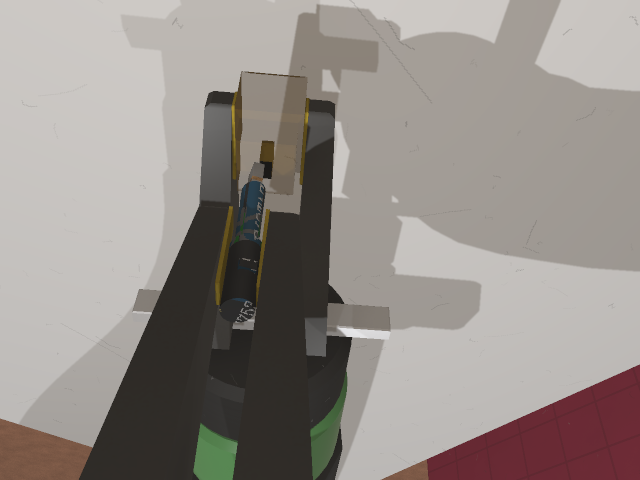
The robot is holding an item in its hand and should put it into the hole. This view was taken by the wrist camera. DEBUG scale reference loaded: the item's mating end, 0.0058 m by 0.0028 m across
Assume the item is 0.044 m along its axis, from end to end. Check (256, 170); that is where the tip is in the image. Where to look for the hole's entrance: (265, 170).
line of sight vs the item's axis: 45 degrees

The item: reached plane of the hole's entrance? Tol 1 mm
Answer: yes
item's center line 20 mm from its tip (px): (248, 227)
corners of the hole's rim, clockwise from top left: (259, 160), (272, 162), (271, 179), (259, 178)

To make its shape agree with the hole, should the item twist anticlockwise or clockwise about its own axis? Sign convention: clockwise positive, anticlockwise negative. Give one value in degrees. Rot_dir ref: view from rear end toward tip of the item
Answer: -16

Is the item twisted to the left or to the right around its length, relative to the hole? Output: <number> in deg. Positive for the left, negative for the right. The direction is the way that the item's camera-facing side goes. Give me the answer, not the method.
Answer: -16

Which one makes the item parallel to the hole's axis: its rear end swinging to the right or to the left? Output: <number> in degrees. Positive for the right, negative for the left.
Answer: 0

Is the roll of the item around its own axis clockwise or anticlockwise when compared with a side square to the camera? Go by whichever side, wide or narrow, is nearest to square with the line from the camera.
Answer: clockwise
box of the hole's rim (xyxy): [259, 160, 272, 179]

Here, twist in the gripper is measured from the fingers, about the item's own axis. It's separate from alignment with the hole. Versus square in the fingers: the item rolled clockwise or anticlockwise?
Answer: clockwise
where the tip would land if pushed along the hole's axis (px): (256, 169)
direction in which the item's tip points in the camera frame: [0.03, -0.78, 0.63]
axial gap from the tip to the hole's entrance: 0 mm
